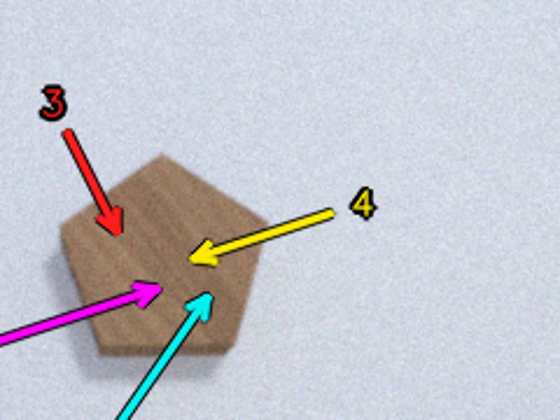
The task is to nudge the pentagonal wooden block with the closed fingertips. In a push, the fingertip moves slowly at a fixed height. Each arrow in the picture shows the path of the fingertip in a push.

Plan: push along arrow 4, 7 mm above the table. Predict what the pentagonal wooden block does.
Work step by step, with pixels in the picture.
The push goes from (330, 213) to (194, 258).
In the picture, it goes mostly left.
The center of mass is at (162, 265).
The push's line passes through the center of mass.
Pushing left, through the center of mass, slides it with almost no turn.
Answer: It slides along with almost no turn.
